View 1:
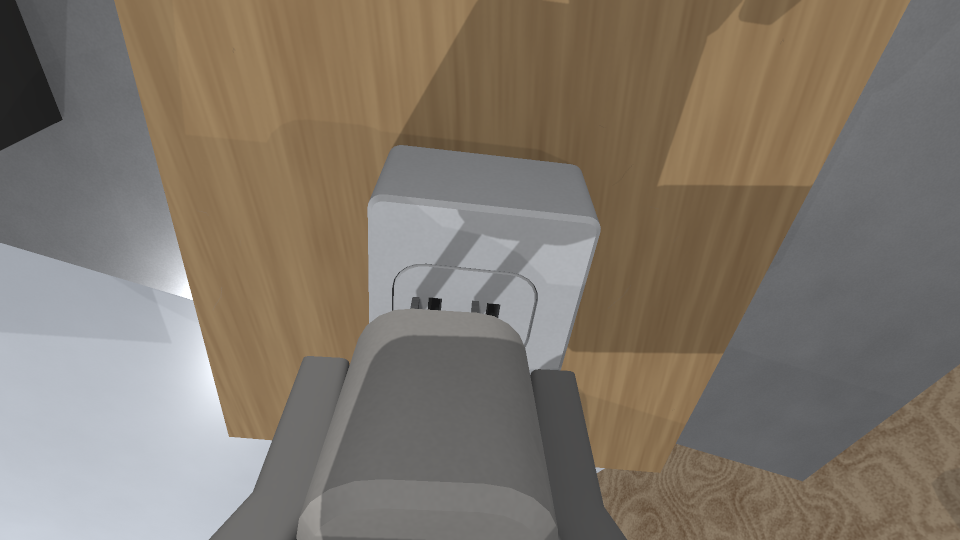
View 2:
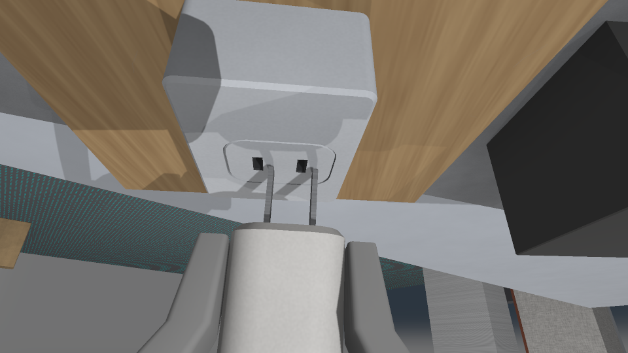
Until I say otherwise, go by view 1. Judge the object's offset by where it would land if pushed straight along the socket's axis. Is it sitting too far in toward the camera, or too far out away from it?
Too far in toward the camera
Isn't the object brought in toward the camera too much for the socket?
Yes
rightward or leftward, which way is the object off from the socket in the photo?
leftward
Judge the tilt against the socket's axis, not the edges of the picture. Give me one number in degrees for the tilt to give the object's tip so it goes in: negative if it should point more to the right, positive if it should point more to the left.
-2°
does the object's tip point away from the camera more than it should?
yes
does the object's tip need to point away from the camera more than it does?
no
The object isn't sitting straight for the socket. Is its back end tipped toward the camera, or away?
Toward
